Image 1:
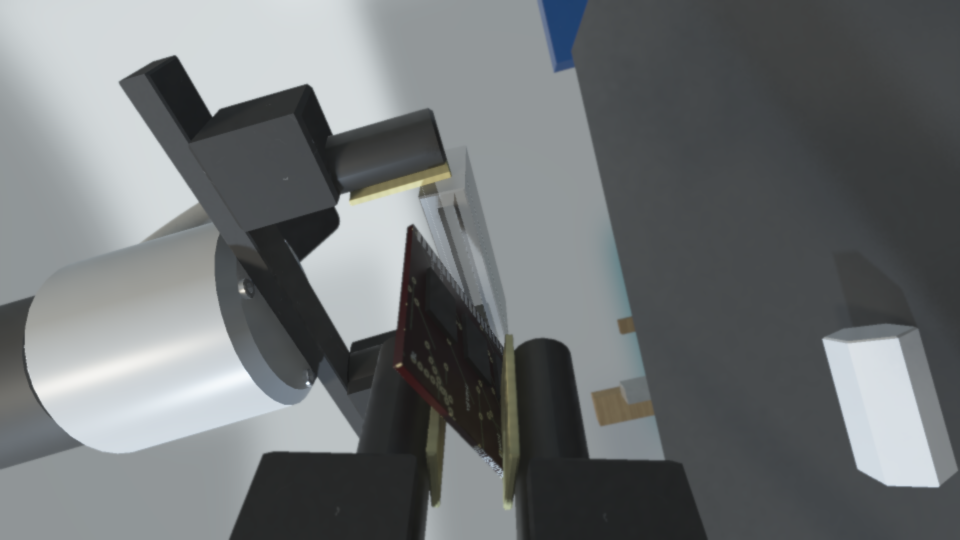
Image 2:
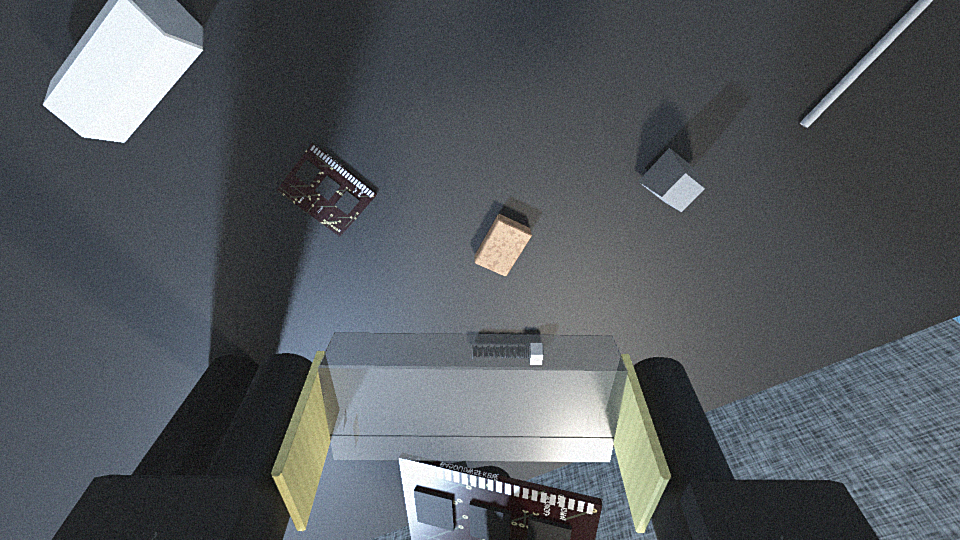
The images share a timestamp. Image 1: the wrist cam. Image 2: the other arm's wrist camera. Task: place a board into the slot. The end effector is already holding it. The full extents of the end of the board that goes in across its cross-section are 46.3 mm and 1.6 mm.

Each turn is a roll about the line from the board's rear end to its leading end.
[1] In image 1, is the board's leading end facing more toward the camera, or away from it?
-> Away
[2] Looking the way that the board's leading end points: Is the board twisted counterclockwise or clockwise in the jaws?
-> Counterclockwise
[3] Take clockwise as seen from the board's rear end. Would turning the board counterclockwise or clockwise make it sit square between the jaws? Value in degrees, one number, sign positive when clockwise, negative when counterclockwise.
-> 30
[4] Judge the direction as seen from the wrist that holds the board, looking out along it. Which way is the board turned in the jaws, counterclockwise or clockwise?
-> Counterclockwise
